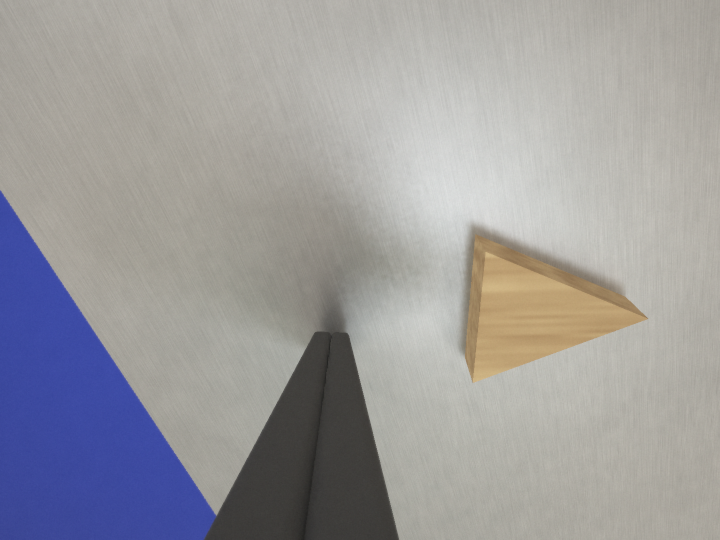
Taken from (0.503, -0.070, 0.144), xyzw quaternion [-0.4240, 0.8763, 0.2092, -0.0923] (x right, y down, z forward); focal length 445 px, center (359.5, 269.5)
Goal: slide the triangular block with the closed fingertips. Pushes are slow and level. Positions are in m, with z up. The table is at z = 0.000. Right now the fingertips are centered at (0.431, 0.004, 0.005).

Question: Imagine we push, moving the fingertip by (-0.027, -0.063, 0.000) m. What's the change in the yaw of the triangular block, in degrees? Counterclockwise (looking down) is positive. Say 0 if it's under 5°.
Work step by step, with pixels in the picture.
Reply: The push goes from (331, 347) to (513, 308).
In the picture, it goes mostly right.
The center of mass is at (527, 309). Projected to the push's height, it's at (525, 305).
The push's line passes through the center of mass.
Pushing right, through the center of mass, slides it with almost no turn.
Answer: 0

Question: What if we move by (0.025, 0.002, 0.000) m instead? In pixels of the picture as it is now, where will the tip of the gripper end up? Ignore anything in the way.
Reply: (283, 304)
